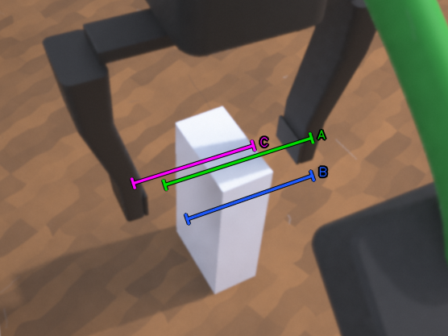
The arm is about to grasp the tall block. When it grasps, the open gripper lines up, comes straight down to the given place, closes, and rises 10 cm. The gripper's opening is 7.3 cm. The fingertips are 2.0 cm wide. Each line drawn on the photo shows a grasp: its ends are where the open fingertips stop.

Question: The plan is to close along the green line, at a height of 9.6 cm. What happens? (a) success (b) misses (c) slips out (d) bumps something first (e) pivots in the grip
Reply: b
